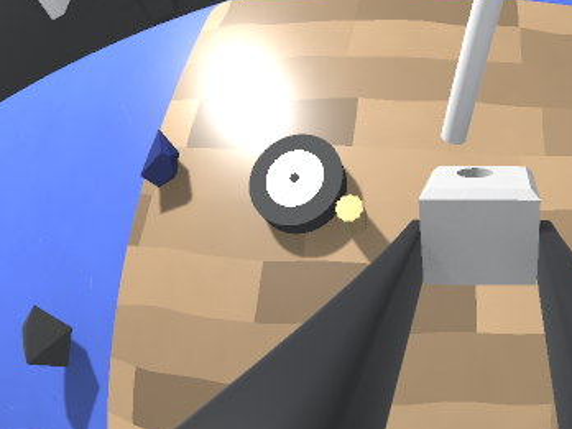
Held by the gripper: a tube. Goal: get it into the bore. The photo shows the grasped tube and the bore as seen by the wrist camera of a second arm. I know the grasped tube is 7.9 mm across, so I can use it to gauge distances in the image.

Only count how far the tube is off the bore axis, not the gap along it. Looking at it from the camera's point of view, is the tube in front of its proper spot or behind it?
behind

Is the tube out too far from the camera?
Yes

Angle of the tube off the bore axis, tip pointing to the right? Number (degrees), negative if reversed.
-13

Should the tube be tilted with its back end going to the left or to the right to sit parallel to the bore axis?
Left

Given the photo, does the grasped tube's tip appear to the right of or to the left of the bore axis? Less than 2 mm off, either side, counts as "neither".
Left

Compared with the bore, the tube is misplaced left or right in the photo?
Left

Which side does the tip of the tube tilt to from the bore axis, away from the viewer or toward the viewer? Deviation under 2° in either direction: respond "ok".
Away

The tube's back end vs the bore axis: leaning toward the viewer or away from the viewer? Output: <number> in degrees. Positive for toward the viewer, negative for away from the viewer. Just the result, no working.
17

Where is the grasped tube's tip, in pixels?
(453, 138)

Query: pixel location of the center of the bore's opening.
(474, 172)

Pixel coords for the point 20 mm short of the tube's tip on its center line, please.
(467, 79)

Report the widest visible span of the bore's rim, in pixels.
36

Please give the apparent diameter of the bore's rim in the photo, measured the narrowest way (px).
10

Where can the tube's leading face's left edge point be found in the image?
(441, 135)

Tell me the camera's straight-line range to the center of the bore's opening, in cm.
12.4 cm

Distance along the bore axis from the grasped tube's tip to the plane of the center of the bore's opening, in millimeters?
6.6 mm

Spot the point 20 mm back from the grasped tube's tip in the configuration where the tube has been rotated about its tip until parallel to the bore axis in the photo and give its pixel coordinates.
(452, 74)

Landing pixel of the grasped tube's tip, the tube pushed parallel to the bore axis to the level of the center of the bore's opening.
(453, 158)
